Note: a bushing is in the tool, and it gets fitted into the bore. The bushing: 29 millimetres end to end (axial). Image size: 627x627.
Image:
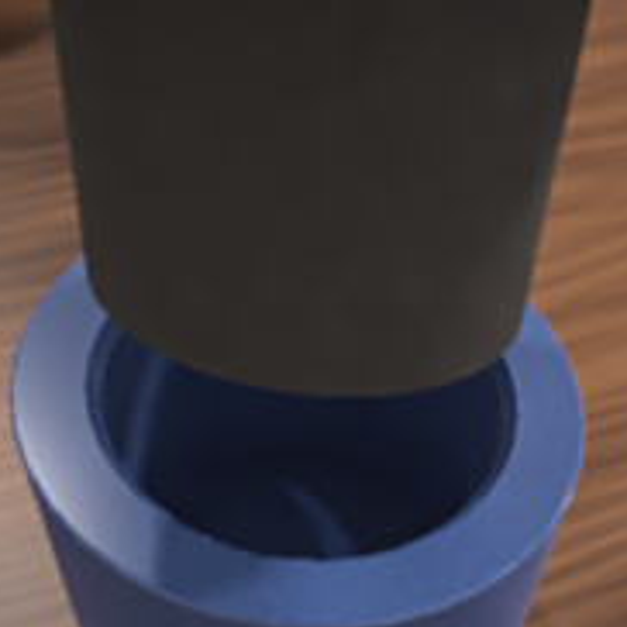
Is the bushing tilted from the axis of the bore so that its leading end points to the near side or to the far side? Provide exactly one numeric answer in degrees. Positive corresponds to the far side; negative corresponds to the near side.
-13

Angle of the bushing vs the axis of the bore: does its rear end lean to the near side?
No

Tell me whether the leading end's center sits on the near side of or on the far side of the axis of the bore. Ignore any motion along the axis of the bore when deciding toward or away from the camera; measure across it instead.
Far side

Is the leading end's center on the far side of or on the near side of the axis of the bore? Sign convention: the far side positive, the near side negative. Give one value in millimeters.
+3
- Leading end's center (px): (311, 276)
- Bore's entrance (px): (306, 387)
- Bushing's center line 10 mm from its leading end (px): (317, 131)
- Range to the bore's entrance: 9.6 cm
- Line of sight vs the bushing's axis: 66°
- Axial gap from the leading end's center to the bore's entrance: 9 mm
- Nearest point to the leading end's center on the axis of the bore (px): (308, 300)
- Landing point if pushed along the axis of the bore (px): (309, 365)
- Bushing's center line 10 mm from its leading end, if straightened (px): (314, 147)
